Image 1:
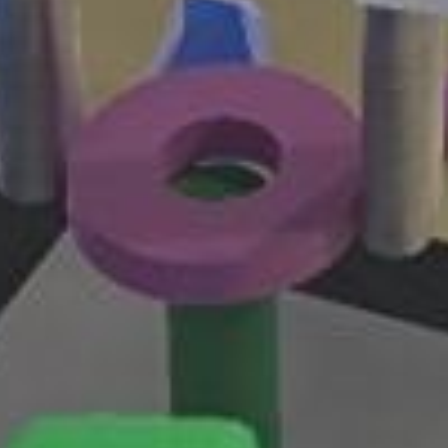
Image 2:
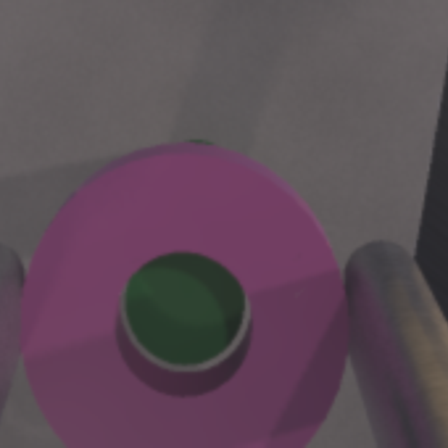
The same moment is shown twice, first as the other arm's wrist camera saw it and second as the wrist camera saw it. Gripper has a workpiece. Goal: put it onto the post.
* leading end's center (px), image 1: (219, 199)
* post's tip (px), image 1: (219, 201)
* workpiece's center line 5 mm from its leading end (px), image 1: (218, 166)
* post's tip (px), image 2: (184, 302)
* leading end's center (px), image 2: (185, 302)
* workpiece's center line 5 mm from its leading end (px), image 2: (183, 319)
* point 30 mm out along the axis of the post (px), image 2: (172, 428)
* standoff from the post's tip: 0.3 mm
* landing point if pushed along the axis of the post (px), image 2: (185, 302)
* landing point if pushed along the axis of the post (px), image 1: (220, 201)
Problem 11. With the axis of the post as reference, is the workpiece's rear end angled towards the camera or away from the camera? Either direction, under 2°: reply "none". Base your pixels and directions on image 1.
none
